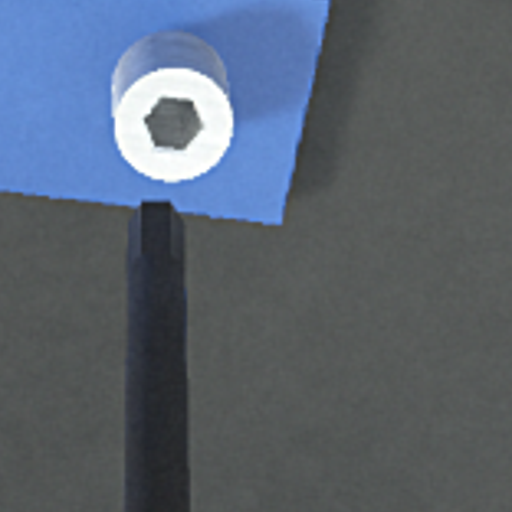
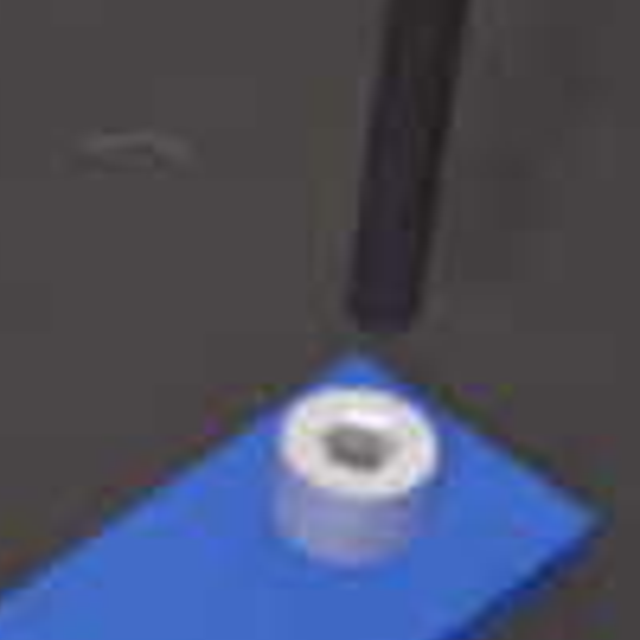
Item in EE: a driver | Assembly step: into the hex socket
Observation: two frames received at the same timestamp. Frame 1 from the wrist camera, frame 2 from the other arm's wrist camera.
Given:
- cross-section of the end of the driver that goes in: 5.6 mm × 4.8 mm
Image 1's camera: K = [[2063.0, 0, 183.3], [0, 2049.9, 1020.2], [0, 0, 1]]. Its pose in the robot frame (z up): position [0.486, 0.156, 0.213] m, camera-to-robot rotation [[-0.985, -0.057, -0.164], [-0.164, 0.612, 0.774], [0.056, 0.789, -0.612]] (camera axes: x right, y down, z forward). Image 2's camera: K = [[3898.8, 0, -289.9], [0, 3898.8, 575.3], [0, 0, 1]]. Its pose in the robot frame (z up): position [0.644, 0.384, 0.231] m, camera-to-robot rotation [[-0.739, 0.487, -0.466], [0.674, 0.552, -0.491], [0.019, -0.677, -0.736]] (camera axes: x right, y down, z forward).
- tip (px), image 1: (156, 222)
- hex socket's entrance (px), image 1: (173, 125)
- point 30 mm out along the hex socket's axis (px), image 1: (190, 293)
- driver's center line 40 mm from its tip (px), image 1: (156, 472)
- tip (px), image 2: (382, 314)
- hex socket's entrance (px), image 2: (359, 442)
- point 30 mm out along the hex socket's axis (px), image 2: (417, 154)
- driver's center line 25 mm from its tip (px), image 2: (419, 62)
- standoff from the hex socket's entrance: 16 mm
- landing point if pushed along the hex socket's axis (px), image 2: (351, 465)
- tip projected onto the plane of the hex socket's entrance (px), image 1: (148, 134)
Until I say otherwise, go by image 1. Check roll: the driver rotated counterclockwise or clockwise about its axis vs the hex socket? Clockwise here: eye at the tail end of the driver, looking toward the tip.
counterclockwise
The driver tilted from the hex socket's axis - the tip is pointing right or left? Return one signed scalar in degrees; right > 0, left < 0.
3
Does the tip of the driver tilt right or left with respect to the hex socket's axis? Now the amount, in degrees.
right, 3°
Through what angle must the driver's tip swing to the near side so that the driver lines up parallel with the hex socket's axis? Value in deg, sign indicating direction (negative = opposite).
1
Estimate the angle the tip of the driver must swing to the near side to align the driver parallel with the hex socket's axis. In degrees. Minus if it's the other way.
1
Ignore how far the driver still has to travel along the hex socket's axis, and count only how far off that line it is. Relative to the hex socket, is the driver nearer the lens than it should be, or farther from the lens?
Farther
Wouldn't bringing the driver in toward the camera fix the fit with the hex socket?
Yes
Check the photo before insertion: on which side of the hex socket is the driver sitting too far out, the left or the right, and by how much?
The left, 3 mm
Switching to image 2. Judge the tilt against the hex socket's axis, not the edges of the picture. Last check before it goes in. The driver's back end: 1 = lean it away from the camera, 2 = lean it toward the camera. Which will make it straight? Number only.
1
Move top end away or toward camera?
away
